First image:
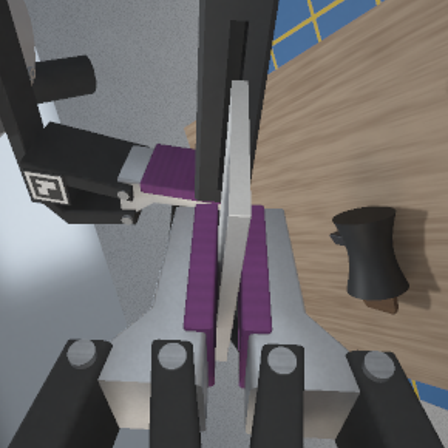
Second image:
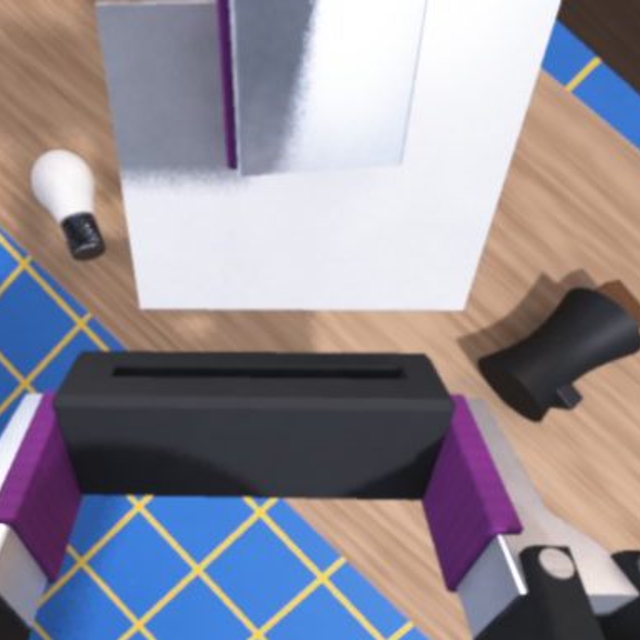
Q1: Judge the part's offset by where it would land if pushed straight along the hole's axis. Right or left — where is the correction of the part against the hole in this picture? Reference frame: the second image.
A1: Left
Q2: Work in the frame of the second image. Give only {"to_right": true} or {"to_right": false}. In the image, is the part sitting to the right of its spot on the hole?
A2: {"to_right": true}
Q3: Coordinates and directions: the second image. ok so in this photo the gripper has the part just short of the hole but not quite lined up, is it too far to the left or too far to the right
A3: too far to the right
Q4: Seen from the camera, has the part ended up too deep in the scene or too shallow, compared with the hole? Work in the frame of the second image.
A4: Too deep
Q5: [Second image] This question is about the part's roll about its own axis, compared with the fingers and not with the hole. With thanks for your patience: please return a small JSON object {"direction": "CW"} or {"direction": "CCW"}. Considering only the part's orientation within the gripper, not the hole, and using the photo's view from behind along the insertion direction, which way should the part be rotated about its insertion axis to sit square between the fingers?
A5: {"direction": "CCW"}
